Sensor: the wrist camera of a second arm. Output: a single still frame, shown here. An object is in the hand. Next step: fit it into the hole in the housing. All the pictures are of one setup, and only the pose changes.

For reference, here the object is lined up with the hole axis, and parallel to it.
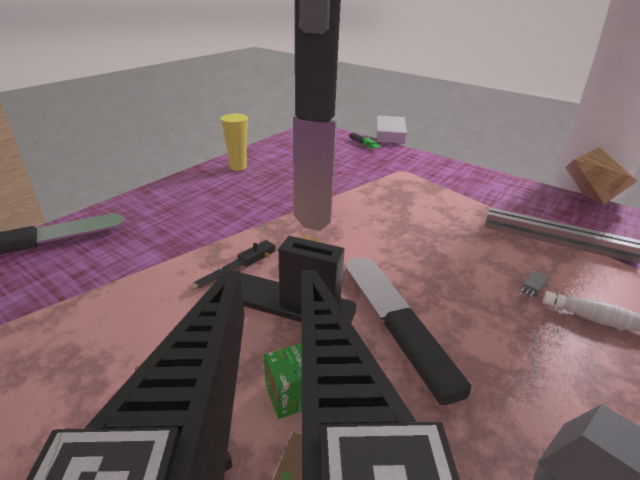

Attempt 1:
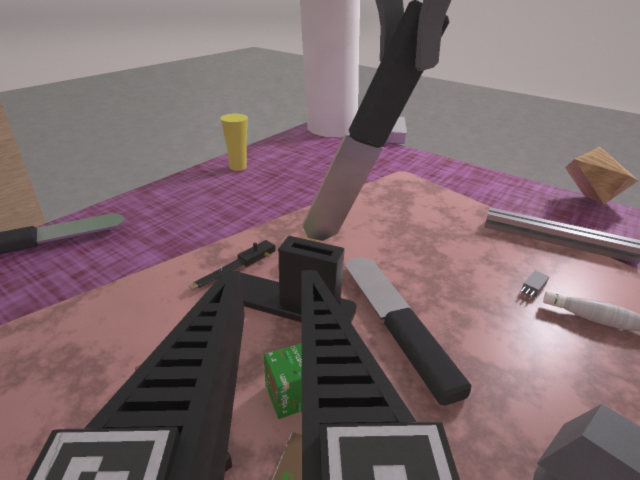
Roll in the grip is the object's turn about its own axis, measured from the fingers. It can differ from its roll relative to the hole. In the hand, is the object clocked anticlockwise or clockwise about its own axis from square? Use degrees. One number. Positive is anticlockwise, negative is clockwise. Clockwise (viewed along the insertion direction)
-20
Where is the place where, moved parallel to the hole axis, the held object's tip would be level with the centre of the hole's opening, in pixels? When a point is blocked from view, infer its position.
(314, 249)

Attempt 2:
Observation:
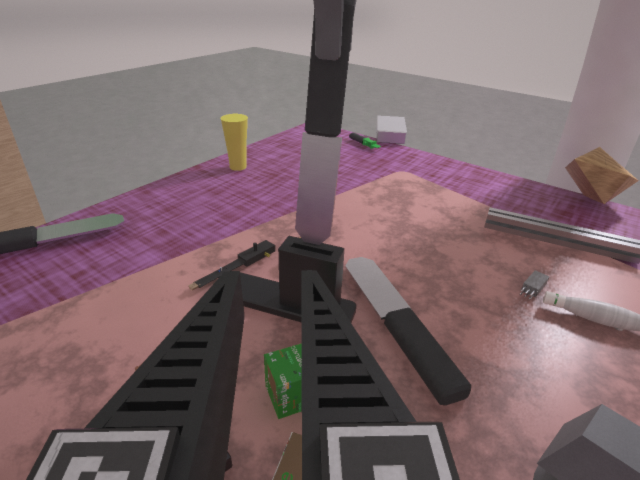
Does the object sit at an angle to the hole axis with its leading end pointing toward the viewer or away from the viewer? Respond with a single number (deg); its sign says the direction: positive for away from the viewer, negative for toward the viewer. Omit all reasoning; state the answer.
-11
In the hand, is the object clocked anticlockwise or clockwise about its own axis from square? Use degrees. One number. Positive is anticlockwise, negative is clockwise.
0
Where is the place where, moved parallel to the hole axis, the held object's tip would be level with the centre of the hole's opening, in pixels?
(311, 243)

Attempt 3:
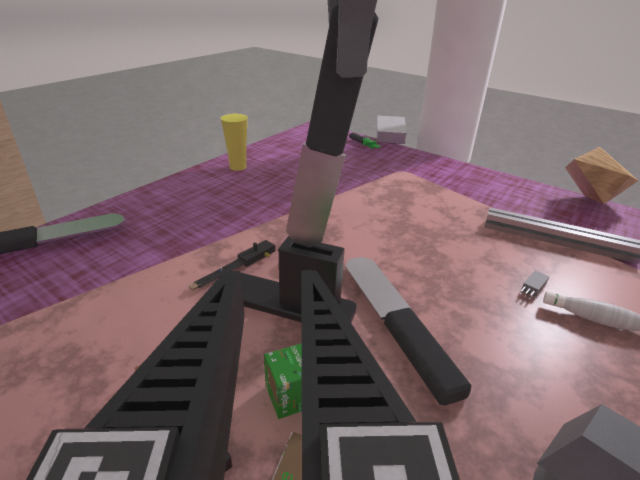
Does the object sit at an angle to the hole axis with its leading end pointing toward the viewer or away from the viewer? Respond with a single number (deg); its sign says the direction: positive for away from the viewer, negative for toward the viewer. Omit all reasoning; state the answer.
7
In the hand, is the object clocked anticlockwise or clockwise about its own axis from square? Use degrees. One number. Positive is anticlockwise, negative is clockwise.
-20
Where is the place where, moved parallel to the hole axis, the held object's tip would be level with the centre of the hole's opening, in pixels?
(302, 246)

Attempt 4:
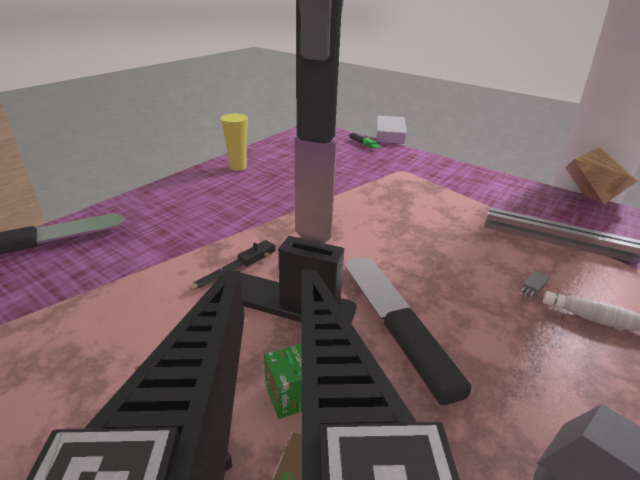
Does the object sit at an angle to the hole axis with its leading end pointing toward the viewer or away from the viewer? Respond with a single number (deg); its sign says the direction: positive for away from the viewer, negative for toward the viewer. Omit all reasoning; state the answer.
0
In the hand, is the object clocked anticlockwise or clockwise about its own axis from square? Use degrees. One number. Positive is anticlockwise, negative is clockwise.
0
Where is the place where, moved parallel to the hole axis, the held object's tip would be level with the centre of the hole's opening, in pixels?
(312, 247)

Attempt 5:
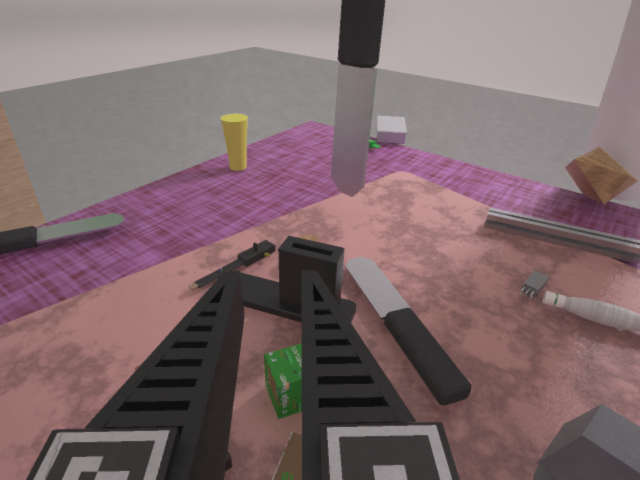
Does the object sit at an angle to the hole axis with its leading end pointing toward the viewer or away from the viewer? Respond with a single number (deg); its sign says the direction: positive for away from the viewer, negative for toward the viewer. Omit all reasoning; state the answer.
-4
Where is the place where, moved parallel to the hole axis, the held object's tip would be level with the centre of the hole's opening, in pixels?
(341, 253)

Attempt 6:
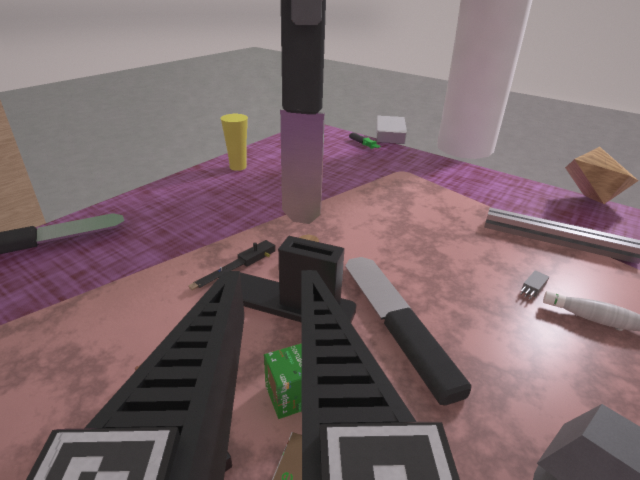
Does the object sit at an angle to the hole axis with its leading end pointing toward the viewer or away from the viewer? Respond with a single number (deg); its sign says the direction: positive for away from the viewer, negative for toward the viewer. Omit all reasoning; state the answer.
0
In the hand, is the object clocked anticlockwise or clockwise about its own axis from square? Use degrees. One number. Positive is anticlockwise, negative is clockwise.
-15
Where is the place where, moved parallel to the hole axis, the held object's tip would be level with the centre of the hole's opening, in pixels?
(301, 246)

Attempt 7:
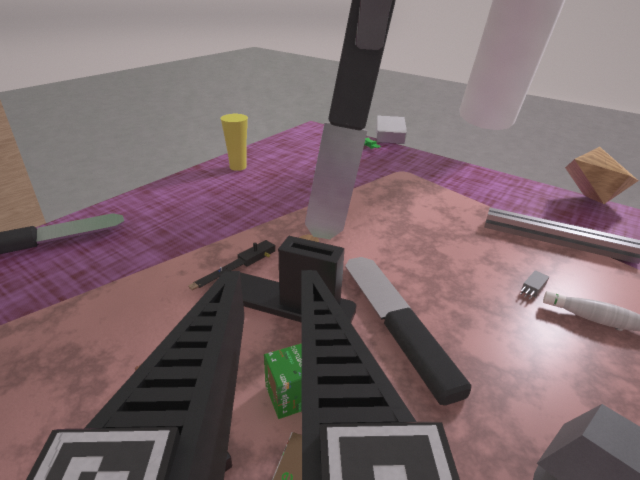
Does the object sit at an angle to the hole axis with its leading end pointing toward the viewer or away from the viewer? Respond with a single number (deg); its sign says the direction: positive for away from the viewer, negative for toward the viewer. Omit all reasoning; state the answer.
-8
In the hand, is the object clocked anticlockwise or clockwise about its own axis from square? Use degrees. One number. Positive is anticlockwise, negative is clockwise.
-2
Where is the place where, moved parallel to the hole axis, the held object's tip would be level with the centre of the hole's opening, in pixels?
(321, 251)
